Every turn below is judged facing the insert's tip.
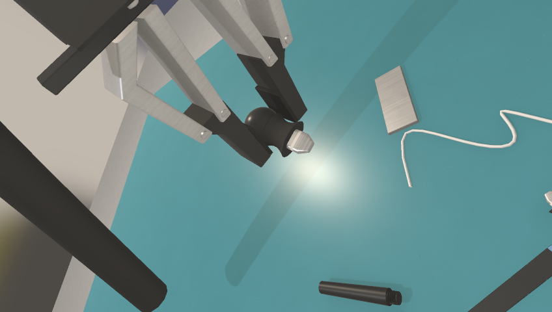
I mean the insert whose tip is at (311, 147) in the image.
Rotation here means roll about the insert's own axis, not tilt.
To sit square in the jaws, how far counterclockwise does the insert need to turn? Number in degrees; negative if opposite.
-14

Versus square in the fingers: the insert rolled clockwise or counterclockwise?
Counterclockwise
